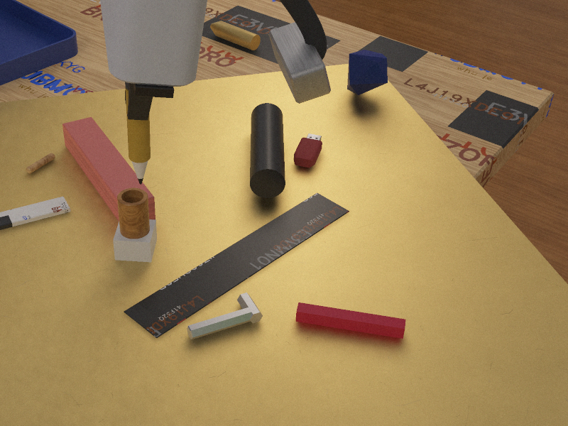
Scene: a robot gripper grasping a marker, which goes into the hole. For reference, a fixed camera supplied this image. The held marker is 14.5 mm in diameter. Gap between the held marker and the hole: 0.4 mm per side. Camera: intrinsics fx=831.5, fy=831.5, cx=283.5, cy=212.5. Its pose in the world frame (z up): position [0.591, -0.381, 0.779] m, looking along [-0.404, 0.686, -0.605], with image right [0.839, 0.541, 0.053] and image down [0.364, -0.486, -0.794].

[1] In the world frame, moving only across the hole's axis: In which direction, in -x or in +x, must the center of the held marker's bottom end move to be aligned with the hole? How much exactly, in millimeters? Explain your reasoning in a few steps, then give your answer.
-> Move right ≈ -6.1 mm, along [0.73, 0.68, 0.00]
Move away from the camera ≈ -0.5 mm, along [-0.68, 0.73, 0.00]
x: -6.1 × 0.73 + -0.5 × -0.68 = -4.1 mm
Final answer: 4.1 mm -x
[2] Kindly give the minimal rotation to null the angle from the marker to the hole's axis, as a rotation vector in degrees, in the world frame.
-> [-1, -2, 0]
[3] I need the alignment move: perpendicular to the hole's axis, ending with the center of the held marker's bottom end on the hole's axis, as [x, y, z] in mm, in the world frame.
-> [-4.1, -4.5, 0.0]
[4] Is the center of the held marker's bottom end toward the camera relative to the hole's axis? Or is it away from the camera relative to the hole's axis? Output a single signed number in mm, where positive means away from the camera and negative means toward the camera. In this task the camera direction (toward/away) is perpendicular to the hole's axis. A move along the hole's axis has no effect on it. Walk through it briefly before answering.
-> Lower end at [140, 183], hole at [132, 196]
Gap along the axis ≈ 9.9 mm
Pushed straight in, it lands at [141, 195]
Its miss has a component of 0.4 px away from the camera
Scale that way ≈ 0.85 px/mm
Offset = 0.4 / 0.85 = 0.5 mm
Final answer: 0.5
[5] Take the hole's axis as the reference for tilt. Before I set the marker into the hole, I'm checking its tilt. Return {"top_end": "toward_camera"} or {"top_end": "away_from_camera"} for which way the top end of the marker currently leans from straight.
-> {"top_end": "toward_camera"}
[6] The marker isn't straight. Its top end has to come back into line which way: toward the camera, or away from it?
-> away
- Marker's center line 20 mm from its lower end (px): [139, 160]
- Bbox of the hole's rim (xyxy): [121, 189, 143, 202]
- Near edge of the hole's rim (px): [132, 202]
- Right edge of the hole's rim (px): [143, 195]
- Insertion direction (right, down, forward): [-0.05, 0.79, 0.61]
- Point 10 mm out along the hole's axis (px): [131, 184]
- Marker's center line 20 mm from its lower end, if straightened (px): [139, 159]
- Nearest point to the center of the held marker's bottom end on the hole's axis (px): [131, 184]
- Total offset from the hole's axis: 6.1 mm
